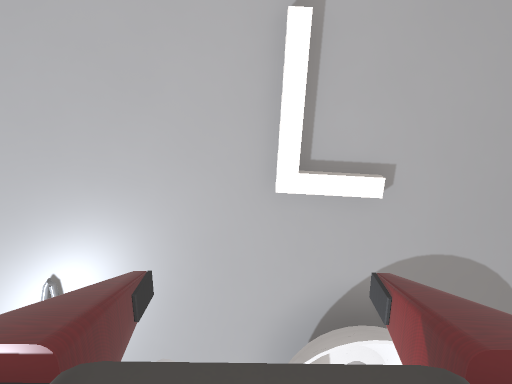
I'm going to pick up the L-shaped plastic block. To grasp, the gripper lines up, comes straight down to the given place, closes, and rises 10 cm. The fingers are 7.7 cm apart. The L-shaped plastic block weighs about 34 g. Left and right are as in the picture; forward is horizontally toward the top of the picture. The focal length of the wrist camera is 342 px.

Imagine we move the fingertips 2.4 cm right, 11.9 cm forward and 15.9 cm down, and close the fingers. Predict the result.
It's held firmly, and lifts cleanly.
